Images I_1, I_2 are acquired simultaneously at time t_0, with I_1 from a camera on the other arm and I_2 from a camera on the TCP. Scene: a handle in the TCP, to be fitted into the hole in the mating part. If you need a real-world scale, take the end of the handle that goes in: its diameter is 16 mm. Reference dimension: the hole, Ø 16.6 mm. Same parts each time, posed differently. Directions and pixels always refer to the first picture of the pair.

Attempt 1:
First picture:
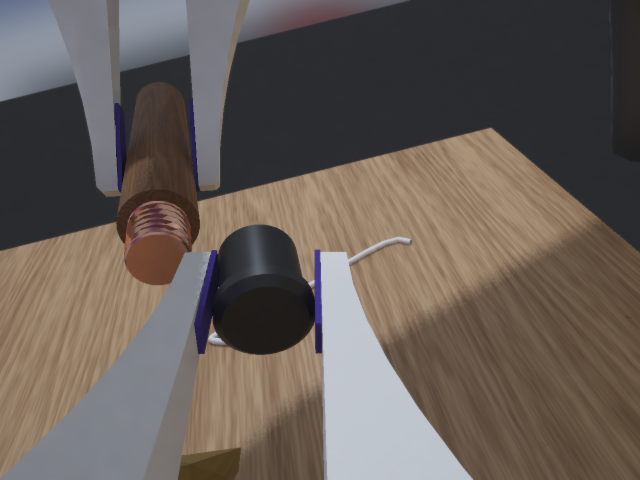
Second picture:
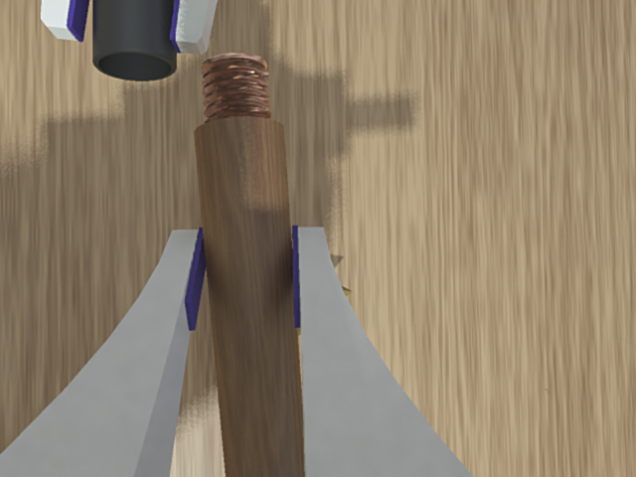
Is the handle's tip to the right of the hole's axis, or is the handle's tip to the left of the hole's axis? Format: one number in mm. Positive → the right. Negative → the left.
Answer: -23
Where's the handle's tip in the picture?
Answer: (158, 260)
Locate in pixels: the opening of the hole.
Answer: (257, 257)
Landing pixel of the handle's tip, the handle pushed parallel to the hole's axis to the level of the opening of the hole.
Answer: (158, 261)
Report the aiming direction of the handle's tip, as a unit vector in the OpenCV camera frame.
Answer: [0.21, 0.53, -0.82]

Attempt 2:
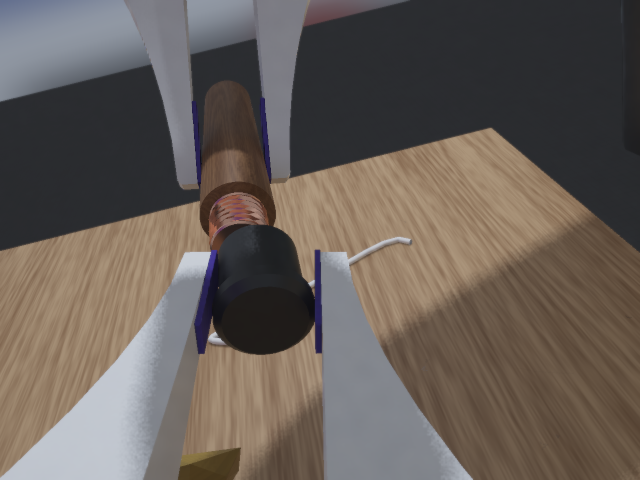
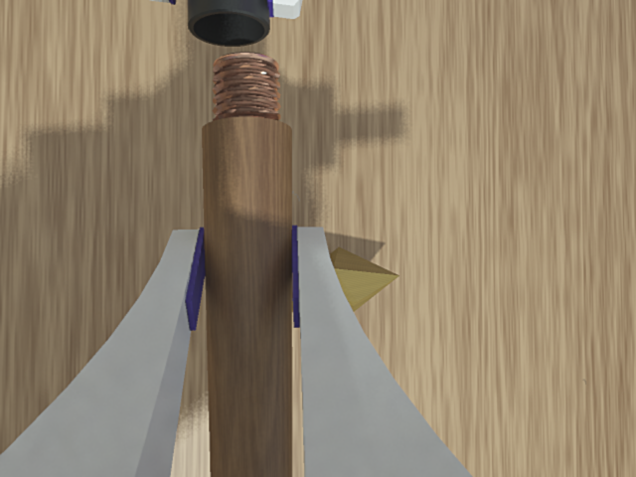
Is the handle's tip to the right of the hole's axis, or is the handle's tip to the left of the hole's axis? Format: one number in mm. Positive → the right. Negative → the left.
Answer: -4
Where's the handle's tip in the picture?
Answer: (241, 247)
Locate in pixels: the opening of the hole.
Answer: (257, 257)
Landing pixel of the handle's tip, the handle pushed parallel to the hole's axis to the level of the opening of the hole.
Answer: (242, 265)
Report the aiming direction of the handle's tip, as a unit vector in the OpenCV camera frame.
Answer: [0.16, 0.54, -0.83]

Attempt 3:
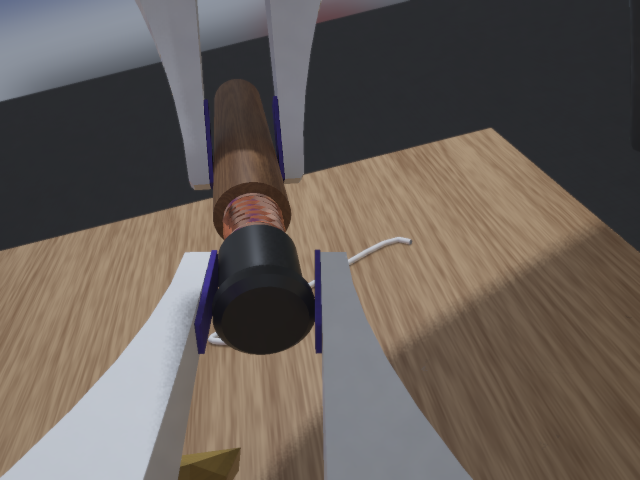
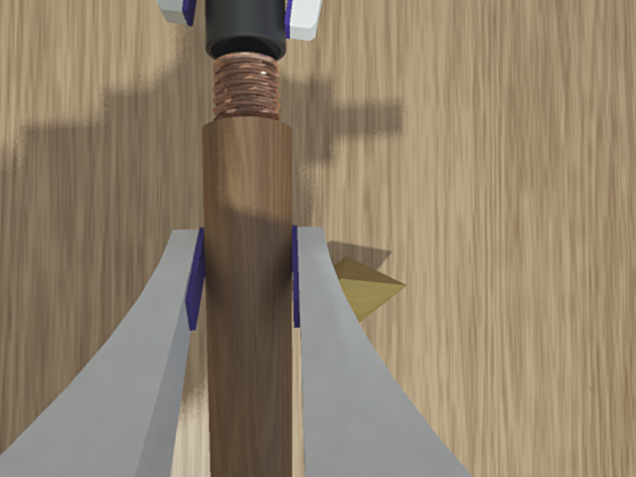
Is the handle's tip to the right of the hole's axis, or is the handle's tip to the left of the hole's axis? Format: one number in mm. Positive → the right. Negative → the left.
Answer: 0
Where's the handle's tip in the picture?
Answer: (256, 250)
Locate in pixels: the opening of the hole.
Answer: (257, 257)
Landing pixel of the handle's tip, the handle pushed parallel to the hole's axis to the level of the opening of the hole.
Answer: (257, 257)
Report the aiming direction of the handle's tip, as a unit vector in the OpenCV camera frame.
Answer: [0.16, 0.54, -0.83]

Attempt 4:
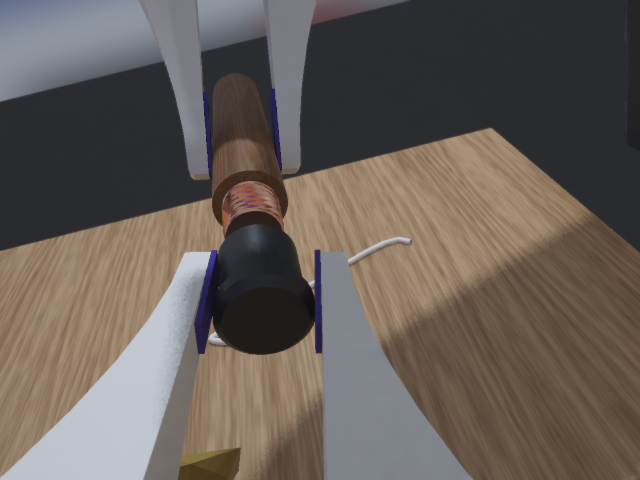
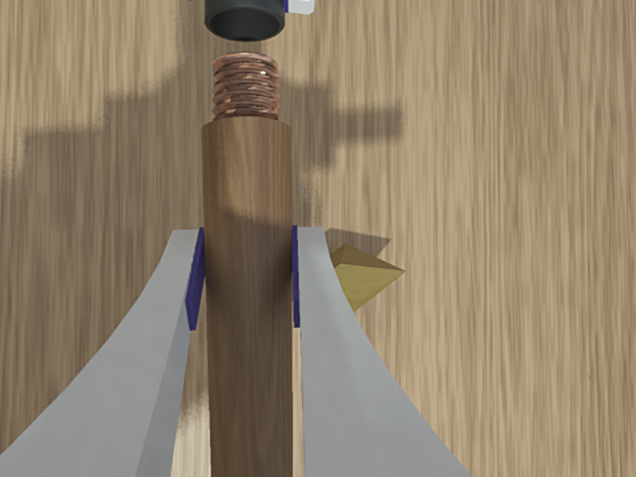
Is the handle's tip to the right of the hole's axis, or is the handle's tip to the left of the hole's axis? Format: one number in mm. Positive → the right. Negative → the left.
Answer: 0
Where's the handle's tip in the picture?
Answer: (254, 235)
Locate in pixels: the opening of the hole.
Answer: (257, 257)
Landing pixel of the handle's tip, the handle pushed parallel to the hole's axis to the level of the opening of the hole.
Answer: (257, 257)
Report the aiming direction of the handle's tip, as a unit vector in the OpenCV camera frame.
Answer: [0.16, 0.54, -0.83]

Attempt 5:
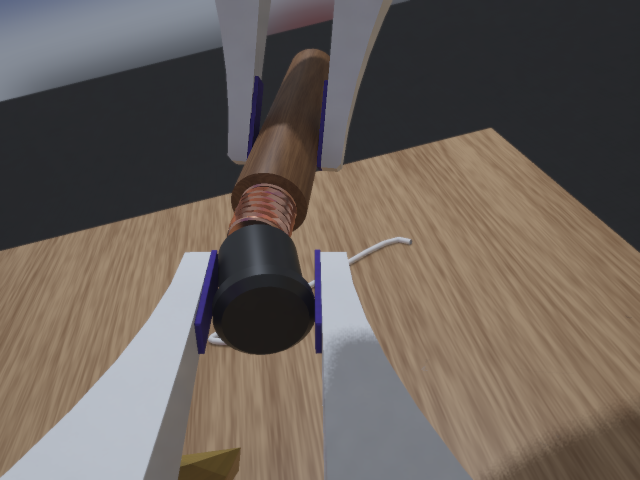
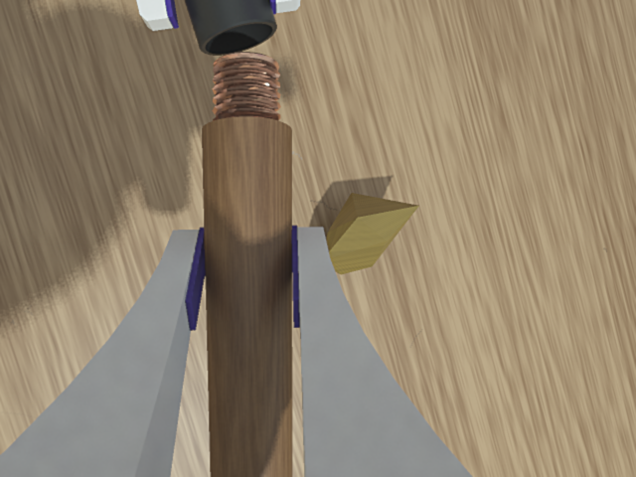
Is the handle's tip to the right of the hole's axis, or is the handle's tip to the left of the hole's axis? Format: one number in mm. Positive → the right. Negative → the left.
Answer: 0
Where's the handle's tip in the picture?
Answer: (256, 243)
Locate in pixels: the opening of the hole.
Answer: (257, 257)
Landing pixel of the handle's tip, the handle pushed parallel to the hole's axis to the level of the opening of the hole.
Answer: (258, 257)
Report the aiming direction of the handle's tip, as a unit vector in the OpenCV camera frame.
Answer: [-0.13, 0.63, -0.77]
